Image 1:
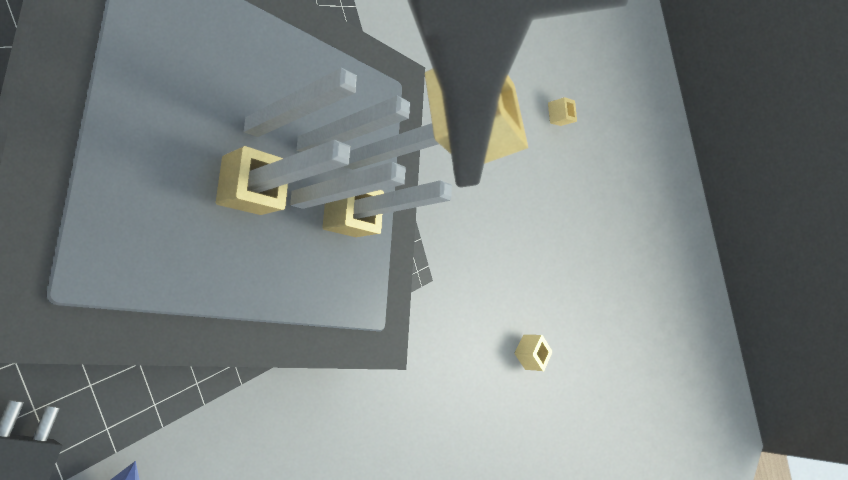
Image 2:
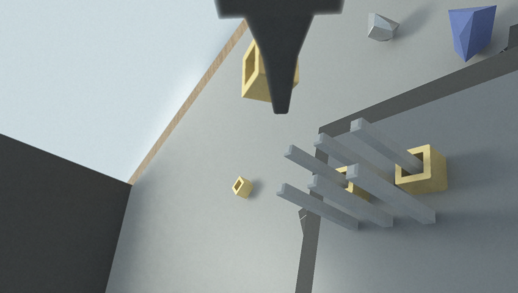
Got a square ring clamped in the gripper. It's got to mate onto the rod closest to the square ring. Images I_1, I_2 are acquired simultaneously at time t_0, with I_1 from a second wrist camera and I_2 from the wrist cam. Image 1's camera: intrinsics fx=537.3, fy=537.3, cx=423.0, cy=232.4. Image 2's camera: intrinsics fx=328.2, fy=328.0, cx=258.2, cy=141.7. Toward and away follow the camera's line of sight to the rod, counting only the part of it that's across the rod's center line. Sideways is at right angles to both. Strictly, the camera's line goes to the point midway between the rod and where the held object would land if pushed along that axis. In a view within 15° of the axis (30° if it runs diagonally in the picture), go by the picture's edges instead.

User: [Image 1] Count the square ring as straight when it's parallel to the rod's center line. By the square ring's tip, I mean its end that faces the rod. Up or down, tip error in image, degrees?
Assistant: Down 3°
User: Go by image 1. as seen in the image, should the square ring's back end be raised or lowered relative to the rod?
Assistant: it should be lowered.
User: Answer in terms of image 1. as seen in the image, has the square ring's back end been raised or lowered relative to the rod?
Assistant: it's been raised.
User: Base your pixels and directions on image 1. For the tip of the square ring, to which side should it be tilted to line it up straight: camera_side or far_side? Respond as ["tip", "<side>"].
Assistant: ["tip", "far_side"]
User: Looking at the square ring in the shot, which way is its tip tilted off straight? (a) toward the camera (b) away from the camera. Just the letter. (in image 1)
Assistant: a
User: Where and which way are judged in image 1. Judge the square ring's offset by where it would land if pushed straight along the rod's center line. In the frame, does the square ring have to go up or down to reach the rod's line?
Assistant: It has to go up in the frame.
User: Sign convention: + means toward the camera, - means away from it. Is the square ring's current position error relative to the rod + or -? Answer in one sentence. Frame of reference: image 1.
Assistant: The error is +.
